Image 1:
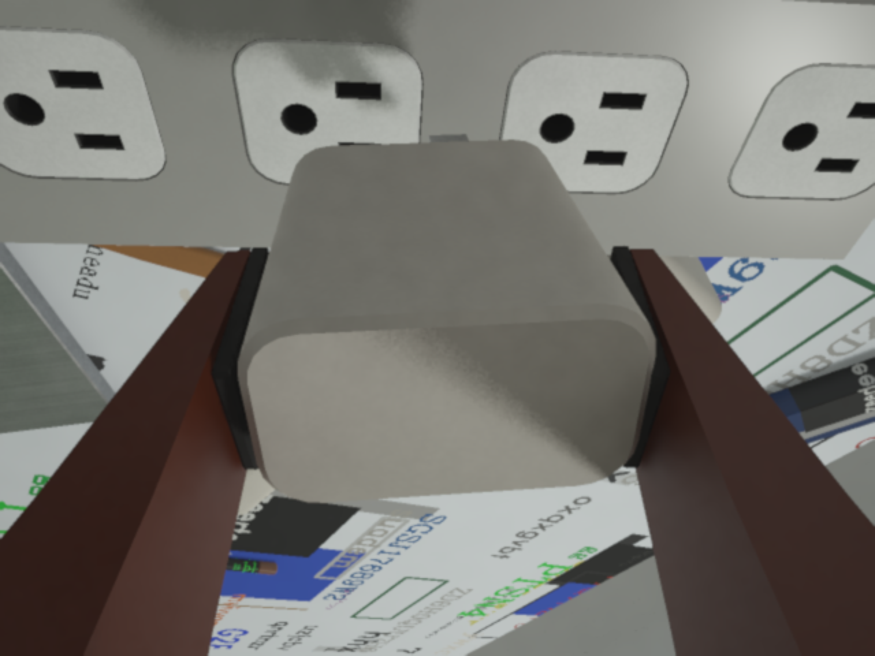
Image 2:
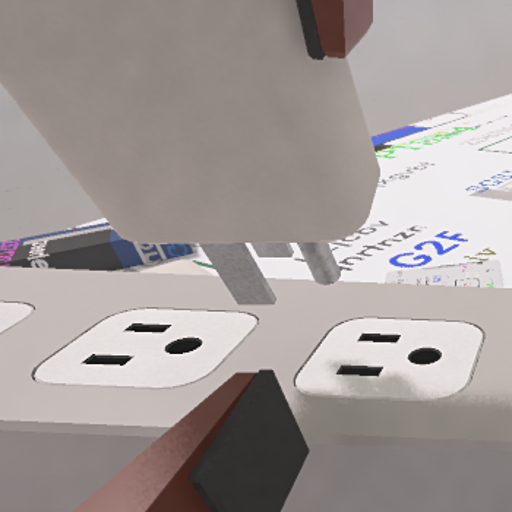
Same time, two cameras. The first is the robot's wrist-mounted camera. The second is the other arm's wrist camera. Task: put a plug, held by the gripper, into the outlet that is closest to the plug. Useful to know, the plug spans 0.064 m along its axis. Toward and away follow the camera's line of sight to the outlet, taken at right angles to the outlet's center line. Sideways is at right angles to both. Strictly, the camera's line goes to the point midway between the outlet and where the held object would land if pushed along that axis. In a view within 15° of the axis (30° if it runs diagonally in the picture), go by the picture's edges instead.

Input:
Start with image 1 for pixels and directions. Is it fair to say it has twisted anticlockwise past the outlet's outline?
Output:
Yes
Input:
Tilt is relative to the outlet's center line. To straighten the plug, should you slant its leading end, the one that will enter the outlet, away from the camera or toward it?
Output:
toward
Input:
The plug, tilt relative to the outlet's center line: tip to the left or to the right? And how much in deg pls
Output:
0 deg
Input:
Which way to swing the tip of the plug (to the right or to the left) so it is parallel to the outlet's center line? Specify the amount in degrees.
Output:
0 deg
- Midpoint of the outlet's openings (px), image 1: (331, 120)
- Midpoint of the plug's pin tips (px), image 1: (418, 175)
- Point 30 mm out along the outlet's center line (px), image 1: (320, 231)
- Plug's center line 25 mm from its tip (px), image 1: (426, 239)
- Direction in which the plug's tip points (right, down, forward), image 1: [-0.08, -0.55, 0.83]
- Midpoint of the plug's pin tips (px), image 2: (296, 278)
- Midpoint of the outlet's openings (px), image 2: (395, 354)
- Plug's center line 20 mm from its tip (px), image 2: (244, 178)
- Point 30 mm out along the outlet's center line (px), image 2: (365, 200)
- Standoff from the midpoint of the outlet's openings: 15.4 mm
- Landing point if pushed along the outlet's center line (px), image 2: (317, 351)
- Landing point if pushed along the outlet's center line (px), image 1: (416, 123)
